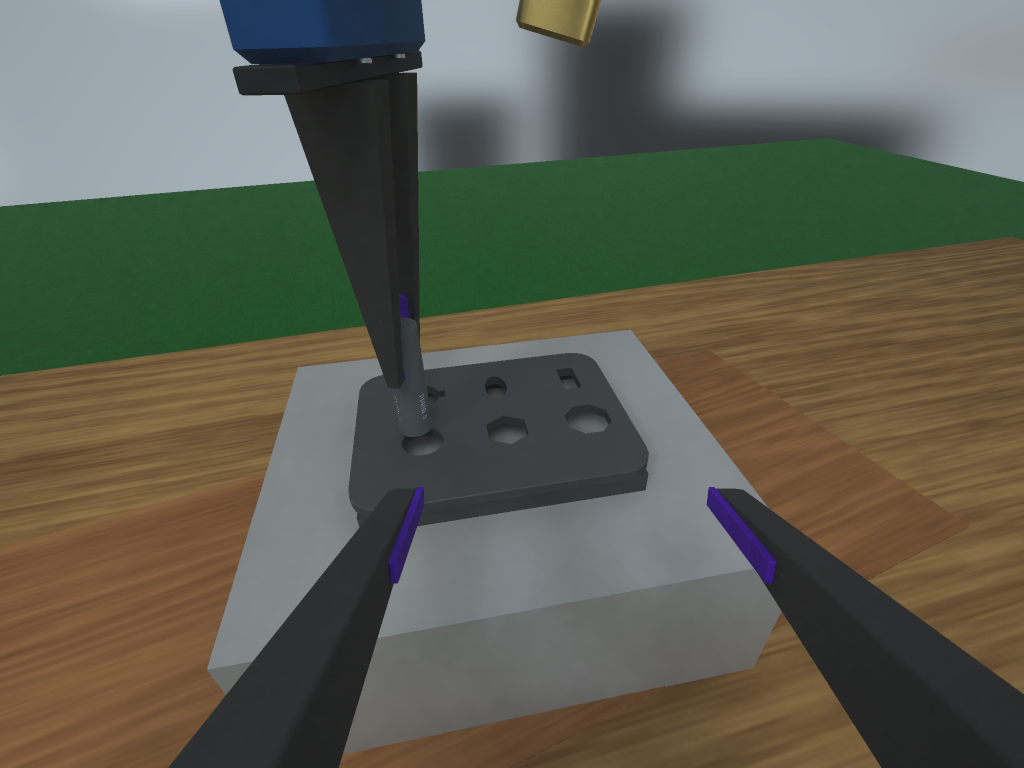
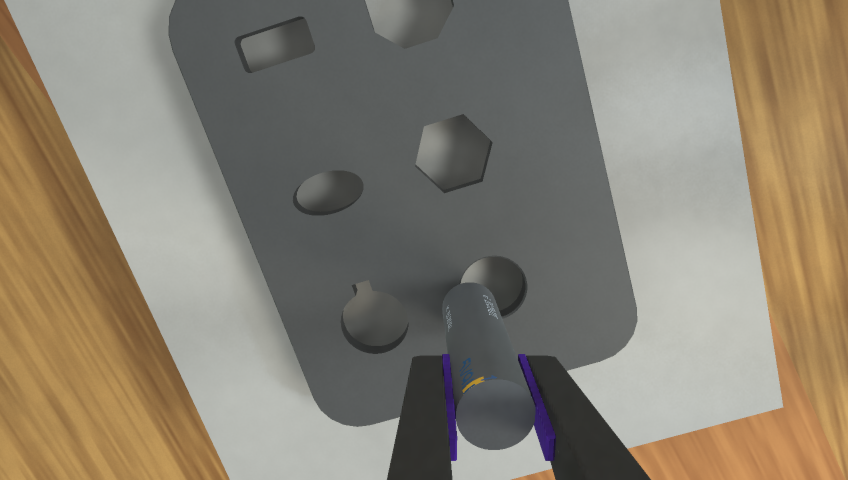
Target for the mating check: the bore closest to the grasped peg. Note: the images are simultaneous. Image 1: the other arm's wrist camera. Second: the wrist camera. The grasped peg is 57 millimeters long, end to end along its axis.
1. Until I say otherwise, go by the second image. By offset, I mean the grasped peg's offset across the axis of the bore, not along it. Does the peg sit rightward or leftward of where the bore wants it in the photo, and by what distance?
Leftward, 8.4 mm
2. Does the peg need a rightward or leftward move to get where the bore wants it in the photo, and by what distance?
Rightward, 8.4 mm
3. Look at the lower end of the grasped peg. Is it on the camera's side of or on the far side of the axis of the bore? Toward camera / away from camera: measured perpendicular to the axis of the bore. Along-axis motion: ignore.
Far side
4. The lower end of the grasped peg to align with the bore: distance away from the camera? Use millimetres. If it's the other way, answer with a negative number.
-2.7
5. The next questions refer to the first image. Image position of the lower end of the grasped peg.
(416, 426)
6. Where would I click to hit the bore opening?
(422, 440)
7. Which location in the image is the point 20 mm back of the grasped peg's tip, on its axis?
(410, 394)
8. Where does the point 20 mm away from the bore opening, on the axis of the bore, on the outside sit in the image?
(417, 408)
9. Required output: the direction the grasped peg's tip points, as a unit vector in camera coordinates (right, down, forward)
[0.02, 0.81, 0.58]
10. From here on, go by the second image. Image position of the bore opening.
(493, 288)
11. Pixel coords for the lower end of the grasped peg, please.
(469, 307)
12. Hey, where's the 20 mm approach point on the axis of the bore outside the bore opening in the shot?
(502, 314)
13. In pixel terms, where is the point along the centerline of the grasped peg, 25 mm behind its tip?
(478, 345)
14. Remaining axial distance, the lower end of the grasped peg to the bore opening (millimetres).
2.8 mm
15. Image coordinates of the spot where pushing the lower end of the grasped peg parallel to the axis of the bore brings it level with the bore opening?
(468, 304)
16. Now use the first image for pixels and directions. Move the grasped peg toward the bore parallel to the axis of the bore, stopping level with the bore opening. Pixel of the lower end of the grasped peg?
(416, 430)
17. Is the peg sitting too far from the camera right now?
Yes
